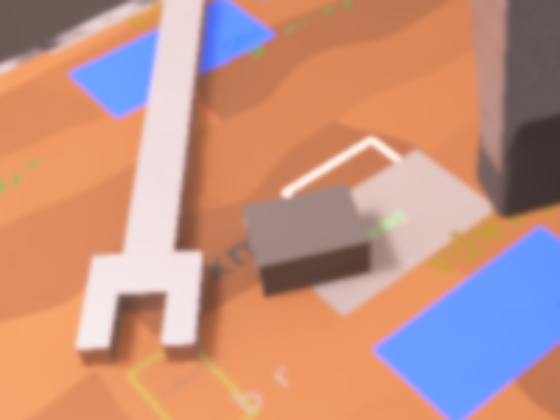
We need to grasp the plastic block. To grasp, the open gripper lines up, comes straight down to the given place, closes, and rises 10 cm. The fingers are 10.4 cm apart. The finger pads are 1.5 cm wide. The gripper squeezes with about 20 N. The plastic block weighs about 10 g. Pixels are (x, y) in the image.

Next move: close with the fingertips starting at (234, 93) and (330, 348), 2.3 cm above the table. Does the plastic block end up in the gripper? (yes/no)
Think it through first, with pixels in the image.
Way in: clear.
Between the pads: nothing. They close 0.9 cm short of it.
Answer: no
